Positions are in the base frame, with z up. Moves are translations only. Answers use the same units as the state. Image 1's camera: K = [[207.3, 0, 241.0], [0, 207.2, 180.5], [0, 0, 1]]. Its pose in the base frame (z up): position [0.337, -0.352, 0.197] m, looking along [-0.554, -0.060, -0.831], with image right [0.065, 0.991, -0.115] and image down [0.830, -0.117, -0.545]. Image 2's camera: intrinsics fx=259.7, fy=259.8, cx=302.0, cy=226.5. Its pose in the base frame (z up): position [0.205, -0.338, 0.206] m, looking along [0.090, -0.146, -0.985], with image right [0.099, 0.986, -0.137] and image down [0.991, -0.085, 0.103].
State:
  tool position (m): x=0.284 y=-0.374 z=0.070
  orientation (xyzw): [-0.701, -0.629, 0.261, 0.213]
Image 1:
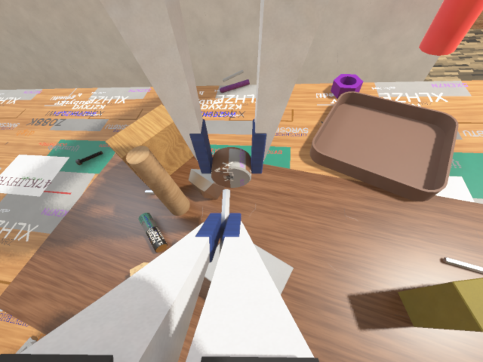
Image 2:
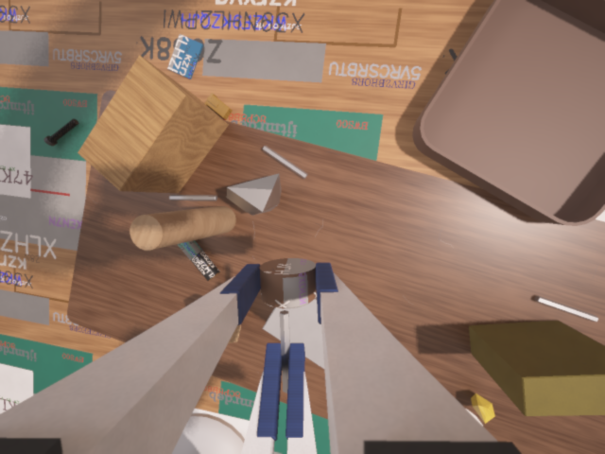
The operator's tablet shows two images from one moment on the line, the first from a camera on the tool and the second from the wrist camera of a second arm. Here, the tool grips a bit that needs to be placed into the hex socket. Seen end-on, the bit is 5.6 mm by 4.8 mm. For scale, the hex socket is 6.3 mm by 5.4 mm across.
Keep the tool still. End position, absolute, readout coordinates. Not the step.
x=0.284 y=-0.374 z=0.070
